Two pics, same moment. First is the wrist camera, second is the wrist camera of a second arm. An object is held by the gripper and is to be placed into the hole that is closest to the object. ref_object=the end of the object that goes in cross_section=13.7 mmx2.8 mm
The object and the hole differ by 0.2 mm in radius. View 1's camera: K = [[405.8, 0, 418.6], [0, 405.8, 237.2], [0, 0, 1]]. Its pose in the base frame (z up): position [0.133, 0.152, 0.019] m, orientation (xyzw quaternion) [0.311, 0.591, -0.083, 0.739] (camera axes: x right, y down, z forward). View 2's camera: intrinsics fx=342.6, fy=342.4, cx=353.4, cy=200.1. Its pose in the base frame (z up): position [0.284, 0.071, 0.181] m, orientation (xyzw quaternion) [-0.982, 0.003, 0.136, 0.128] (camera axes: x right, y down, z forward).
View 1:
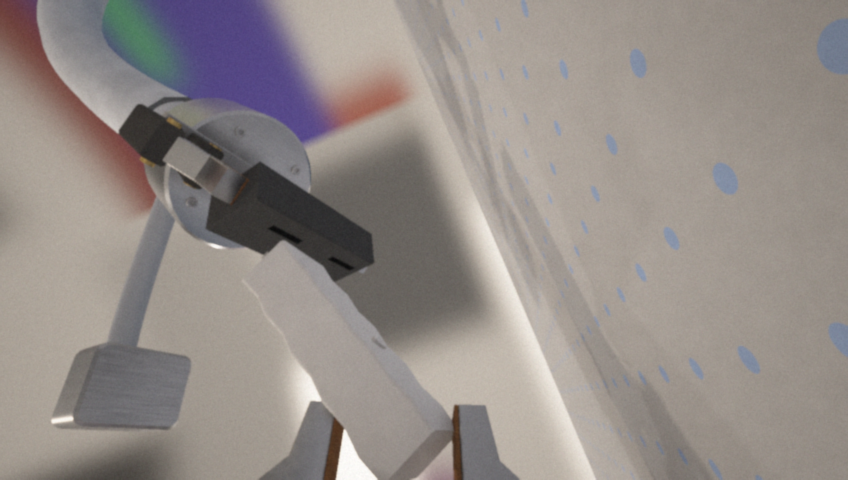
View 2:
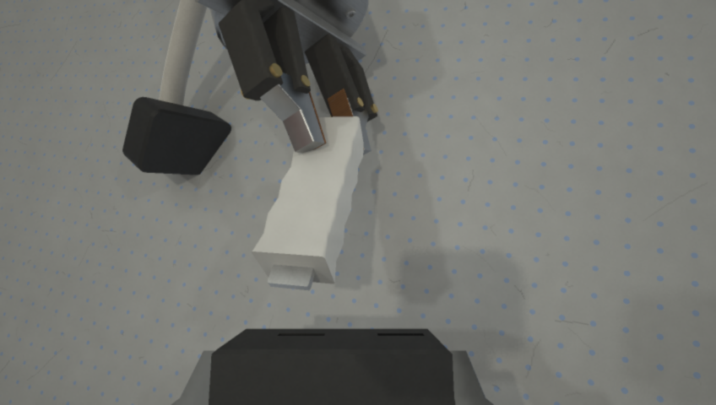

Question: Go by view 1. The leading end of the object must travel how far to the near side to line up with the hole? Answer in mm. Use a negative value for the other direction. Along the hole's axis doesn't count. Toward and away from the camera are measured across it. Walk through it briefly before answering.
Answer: View 1: tip at [277, 261], hole at [285, 234]
View 2: tip at [288, 286], hole at [301, 334]
Let g be the gap along the axis, d the offset away from view 1's camera, and s the offset to the right in view 1
s ≈ -2.4 mm
In view 1 it looks 9.1 mm out along the axis: 0.82 g + 0.57 d + 0.01 s = 9.1
In view 2 it looks 14.1 mm out along the axis: 0.98 g - 0.18 d + 0.12 s = 14.1
Solving: g = 13.9 mm, d = -4.0 mm
Final answer: -4.0
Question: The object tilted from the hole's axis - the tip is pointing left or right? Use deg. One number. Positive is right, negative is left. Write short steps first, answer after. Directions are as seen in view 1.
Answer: Tip at [277, 261]
50 mm back along its center line: [361, 372]
If it were straight, that would be at [268, 422]
The difference has a component of 88.3 px right
At about 3.85 px/mm, that's 88.3 / 3.85 = 22.9 mm
Its rear end leans asin(22.9 / 50) = 27° that way, so its tip points left
Final answer: -27
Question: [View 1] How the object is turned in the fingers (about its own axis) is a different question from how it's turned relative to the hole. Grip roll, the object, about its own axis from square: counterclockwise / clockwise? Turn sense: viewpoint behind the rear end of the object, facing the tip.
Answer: counterclockwise
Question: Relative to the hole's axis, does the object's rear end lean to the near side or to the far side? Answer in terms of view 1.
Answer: near side
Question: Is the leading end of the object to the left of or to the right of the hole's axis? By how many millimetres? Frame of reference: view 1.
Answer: 2.4 mm left
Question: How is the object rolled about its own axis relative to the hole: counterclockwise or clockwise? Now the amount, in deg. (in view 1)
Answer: 11 degrees clockwise
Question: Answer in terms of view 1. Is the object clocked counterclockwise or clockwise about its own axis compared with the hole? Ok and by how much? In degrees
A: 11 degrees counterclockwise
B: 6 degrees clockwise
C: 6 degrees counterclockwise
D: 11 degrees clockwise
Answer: D
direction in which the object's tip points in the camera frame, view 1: [-0.64, -0.56, 0.53]
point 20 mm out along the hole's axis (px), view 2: [302, 267]
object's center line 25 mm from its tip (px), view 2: [308, 222]
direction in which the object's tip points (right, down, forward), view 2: [-0.17, 0.76, -0.63]
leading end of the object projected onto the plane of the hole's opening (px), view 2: [287, 333]
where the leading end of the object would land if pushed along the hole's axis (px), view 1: [278, 227]
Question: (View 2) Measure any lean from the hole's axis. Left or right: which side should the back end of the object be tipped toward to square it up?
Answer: Left
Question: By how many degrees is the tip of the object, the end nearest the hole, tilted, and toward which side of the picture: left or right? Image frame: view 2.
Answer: 15° to the left
